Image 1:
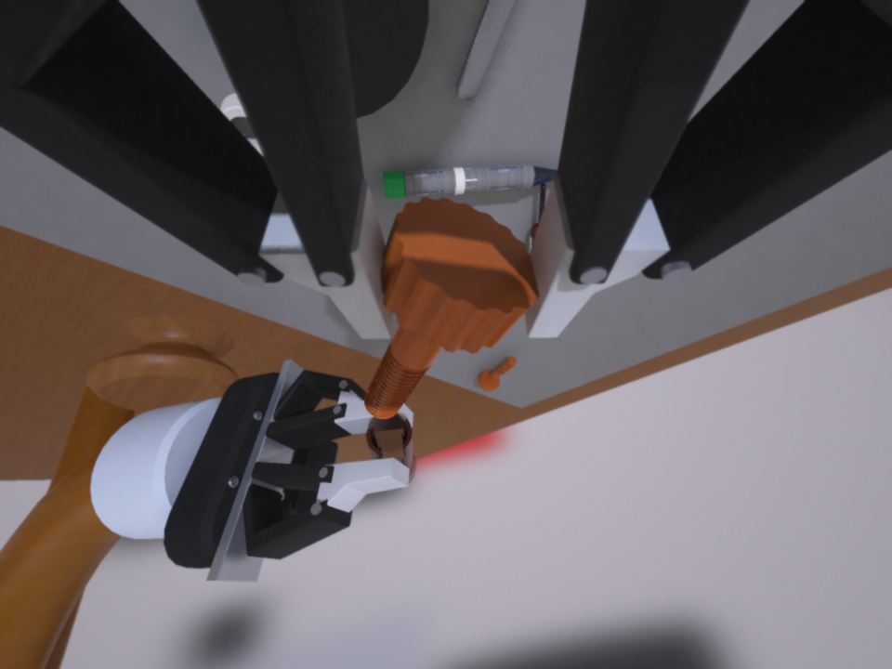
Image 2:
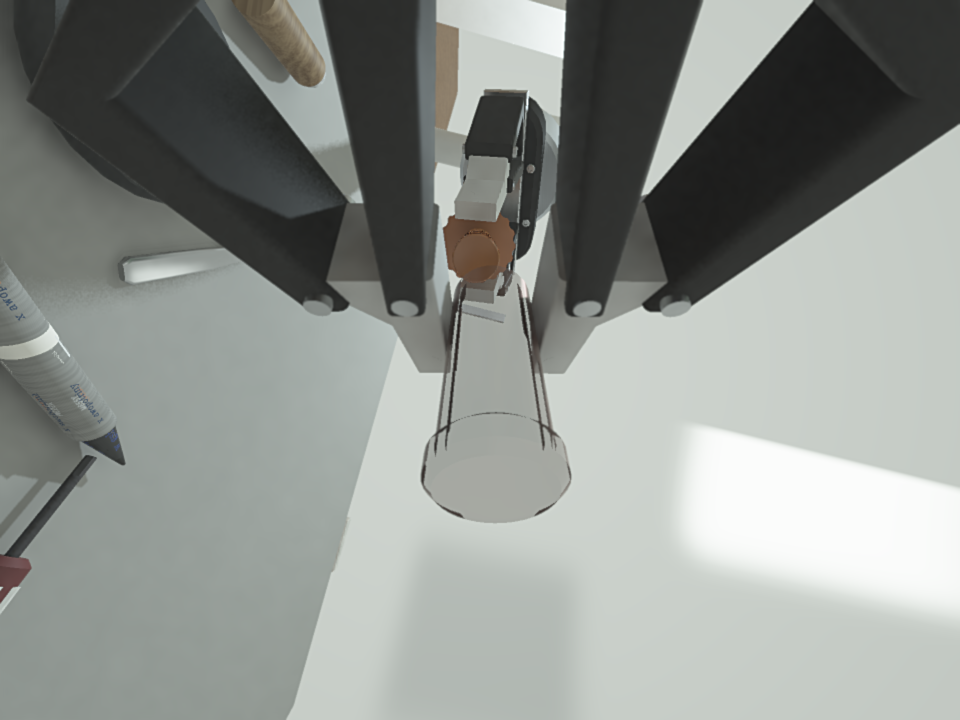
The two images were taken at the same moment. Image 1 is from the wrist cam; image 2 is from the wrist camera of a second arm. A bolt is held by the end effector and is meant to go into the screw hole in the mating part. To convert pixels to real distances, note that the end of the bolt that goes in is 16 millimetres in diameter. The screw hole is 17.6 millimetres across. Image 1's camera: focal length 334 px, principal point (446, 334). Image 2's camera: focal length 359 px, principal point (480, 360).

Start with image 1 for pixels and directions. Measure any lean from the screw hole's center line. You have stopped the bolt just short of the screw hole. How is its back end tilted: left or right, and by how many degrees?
Right, 19°
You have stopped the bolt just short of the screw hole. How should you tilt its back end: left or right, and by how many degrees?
Left, 19°
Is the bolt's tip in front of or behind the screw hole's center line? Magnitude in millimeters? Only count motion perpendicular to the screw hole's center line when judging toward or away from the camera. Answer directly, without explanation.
5 mm behind
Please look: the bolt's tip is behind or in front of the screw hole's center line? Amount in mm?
5 mm behind
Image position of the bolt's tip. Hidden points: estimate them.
(382, 402)
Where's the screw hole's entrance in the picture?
(389, 432)
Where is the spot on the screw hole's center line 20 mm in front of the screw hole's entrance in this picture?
(385, 415)
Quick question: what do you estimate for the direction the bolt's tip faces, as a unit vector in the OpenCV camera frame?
[-0.39, 0.57, 0.72]
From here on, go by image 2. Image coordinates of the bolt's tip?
(476, 259)
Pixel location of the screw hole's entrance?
(491, 300)
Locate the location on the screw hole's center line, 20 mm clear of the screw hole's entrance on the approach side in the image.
(490, 267)
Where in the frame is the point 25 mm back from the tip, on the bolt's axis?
(476, 252)
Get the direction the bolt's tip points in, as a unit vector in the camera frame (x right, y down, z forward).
[0.00, 0.36, -0.93]
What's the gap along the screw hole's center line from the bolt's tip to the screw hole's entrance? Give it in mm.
22 mm
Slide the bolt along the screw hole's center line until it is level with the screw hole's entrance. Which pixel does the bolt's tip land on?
(474, 294)
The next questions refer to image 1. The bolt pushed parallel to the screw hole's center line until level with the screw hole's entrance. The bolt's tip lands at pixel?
(386, 423)
